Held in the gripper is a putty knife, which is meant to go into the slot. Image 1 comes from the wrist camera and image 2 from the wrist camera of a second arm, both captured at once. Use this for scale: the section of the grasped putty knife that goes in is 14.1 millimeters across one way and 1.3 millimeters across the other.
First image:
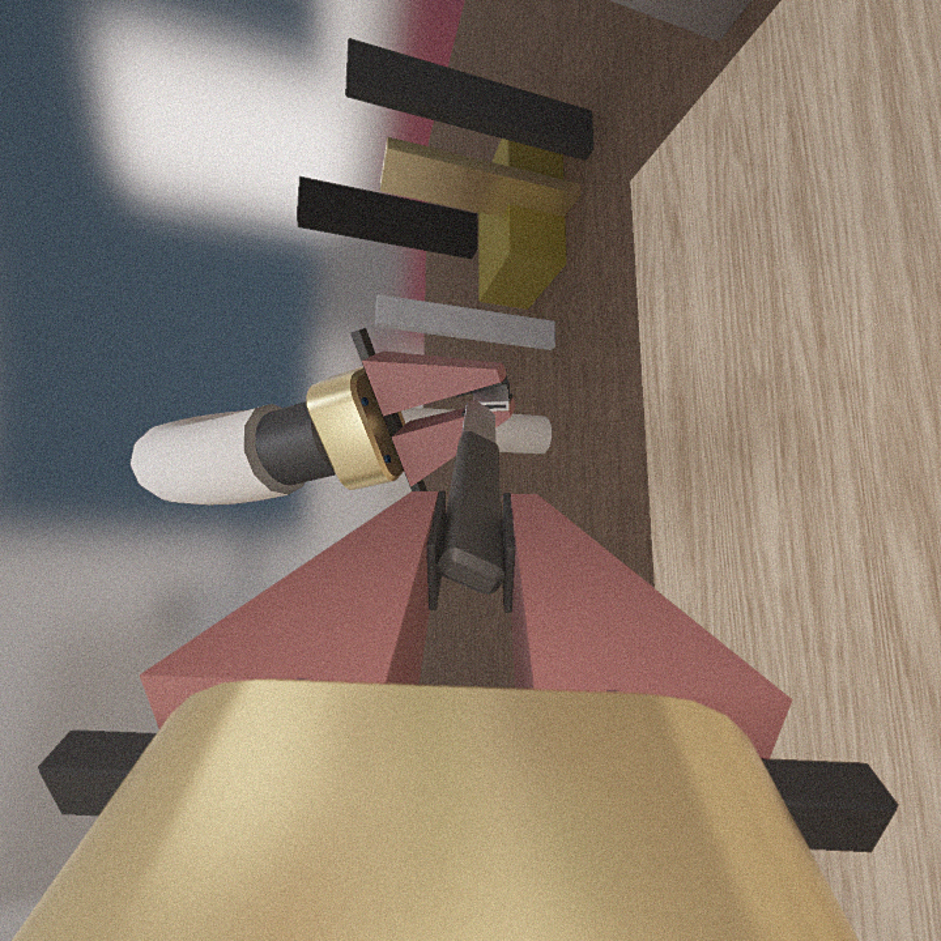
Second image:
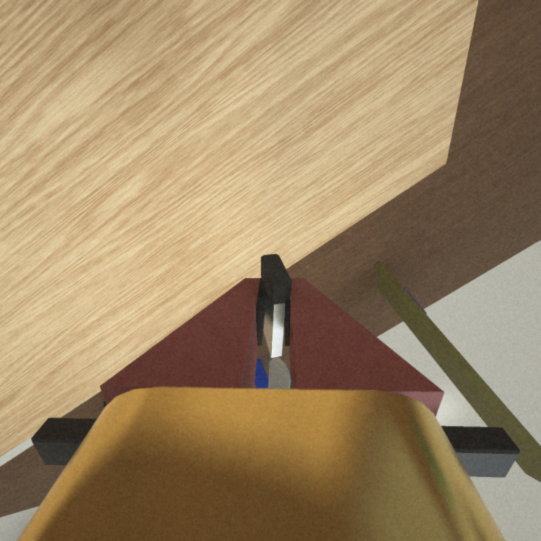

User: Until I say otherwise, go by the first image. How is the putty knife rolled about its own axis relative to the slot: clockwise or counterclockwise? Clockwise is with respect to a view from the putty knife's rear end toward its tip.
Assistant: clockwise

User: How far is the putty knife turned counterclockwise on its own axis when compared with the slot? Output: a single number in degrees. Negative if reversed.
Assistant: -29.4

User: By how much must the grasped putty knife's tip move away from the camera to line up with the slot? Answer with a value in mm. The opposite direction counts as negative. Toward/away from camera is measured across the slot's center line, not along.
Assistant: 3.4

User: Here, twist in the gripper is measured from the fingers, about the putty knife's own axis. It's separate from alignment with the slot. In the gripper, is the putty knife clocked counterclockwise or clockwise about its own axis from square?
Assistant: clockwise

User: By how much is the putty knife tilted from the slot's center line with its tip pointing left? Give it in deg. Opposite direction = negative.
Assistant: 0.0
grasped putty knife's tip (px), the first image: [481, 404]
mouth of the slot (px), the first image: [491, 406]
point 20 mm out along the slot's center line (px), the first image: [491, 419]
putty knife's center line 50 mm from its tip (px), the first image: [478, 441]
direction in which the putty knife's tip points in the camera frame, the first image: [0.04, -0.40, 0.91]
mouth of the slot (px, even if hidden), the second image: [271, 342]
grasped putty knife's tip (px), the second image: [280, 359]
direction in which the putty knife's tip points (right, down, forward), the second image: [0.03, -0.82, -0.57]
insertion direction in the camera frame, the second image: [0.03, -0.82, -0.57]
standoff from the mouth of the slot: 8.3 mm
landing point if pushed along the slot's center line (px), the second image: [281, 348]
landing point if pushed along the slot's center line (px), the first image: [481, 399]
